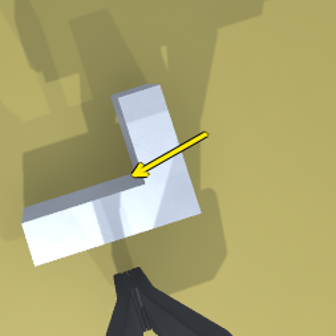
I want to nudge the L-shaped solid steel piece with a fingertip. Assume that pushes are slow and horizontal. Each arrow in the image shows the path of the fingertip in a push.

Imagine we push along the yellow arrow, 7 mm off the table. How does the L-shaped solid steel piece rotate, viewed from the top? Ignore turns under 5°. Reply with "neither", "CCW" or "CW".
neither
